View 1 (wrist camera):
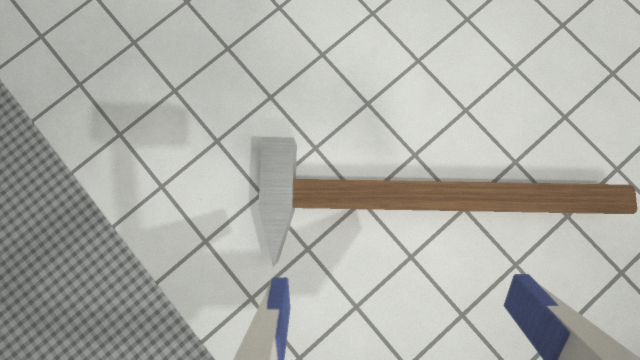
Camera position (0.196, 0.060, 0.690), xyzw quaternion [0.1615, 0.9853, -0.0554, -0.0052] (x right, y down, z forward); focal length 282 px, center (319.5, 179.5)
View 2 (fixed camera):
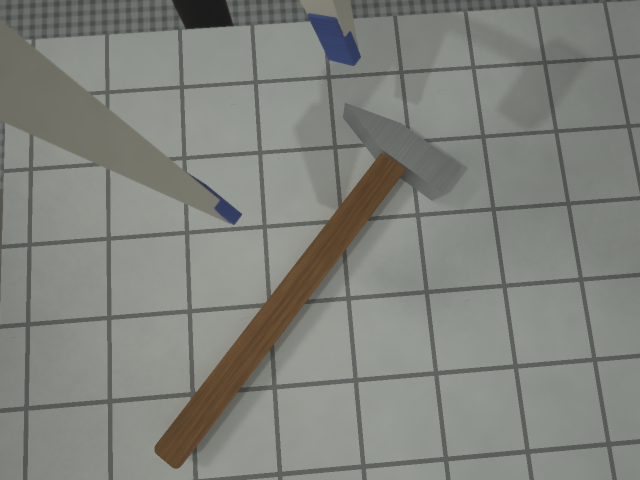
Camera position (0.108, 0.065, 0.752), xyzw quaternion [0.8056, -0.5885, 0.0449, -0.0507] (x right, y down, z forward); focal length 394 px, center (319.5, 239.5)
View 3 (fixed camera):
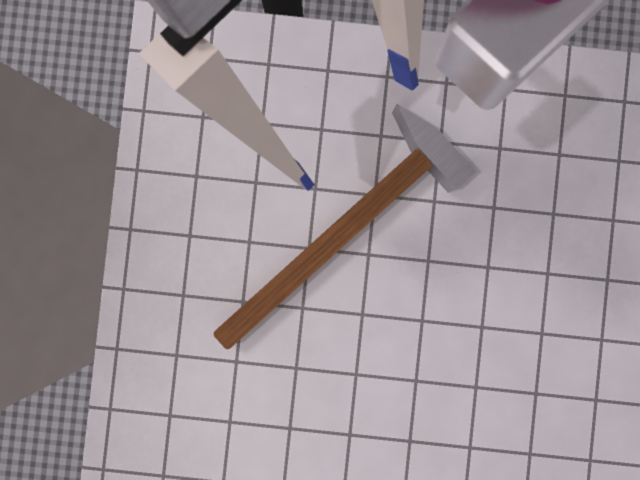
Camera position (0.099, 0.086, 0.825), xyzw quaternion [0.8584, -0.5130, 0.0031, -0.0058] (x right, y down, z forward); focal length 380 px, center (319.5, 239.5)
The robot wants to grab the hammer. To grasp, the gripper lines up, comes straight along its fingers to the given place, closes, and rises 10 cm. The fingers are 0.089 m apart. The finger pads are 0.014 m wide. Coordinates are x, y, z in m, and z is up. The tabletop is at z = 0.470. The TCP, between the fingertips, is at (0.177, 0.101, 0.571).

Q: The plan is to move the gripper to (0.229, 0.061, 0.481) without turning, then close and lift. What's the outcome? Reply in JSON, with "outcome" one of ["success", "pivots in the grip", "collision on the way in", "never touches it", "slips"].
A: {"outcome": "success"}

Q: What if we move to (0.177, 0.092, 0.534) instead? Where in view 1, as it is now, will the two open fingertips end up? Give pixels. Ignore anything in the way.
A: (292, 256) and (456, 254)

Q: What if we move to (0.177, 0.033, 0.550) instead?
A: (253, 150) and (428, 147)
